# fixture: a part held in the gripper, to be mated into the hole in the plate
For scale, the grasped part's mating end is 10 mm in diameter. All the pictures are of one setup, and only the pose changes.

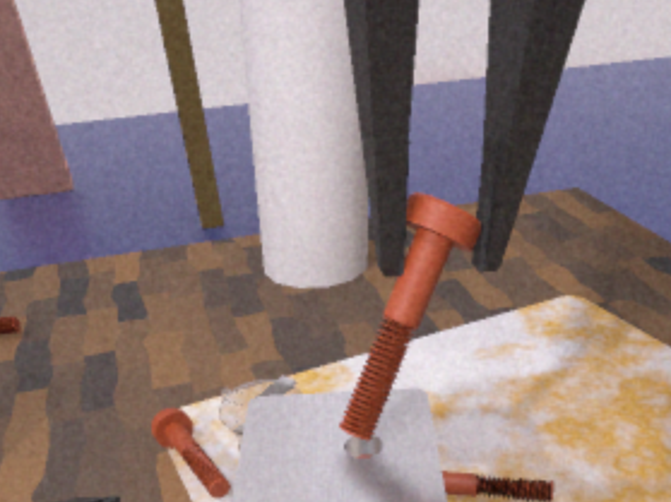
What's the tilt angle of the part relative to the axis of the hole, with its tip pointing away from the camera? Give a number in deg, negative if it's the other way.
-23
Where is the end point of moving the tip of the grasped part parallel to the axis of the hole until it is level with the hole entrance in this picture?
(355, 447)

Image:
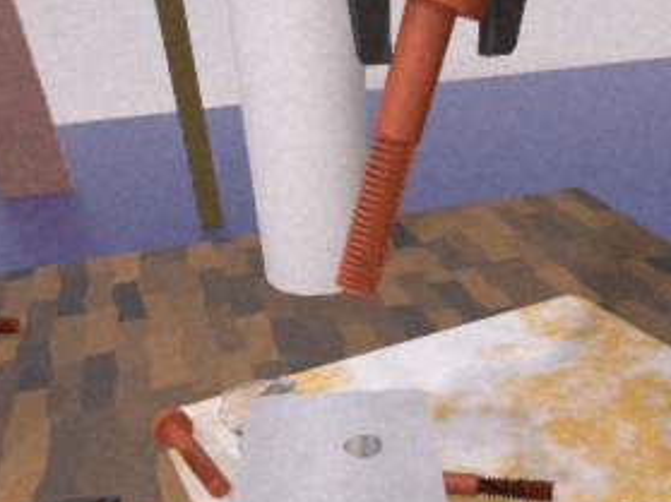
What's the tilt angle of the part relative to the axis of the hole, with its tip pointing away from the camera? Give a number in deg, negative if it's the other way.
-7
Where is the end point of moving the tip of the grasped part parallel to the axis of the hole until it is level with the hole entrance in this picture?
(363, 446)

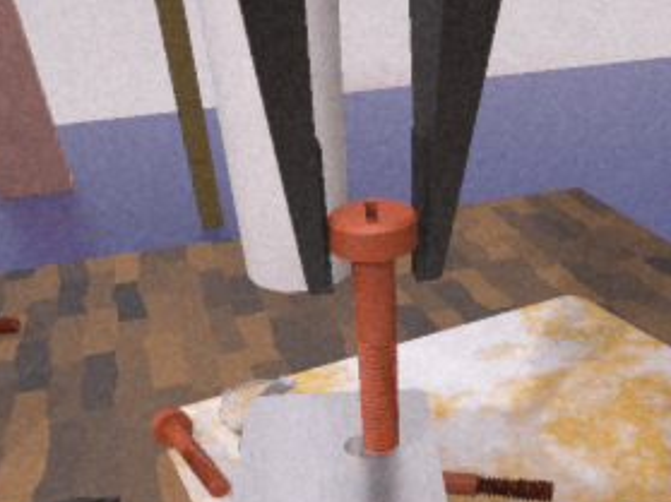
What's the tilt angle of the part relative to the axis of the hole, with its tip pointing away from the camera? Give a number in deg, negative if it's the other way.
0
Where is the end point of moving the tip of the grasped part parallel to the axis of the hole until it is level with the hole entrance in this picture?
(381, 451)
